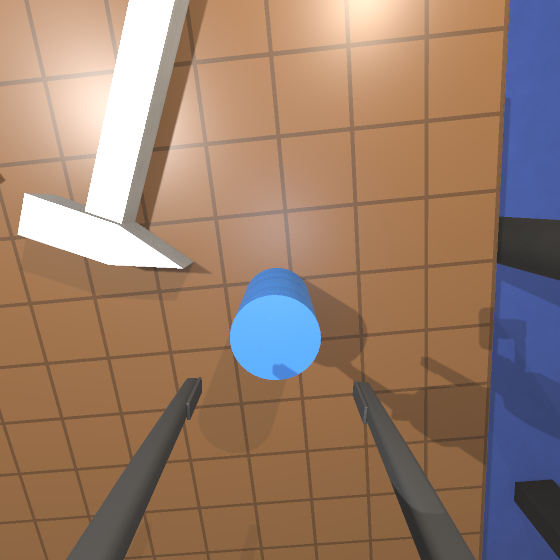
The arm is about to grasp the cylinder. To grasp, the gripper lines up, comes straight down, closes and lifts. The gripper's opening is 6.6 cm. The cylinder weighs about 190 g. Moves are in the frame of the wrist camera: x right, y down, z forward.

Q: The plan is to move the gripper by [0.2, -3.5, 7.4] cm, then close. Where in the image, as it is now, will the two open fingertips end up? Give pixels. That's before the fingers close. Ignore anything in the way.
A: [232, 296] and [331, 298]

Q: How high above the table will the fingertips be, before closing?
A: 6.7 cm

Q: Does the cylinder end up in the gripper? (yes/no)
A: no
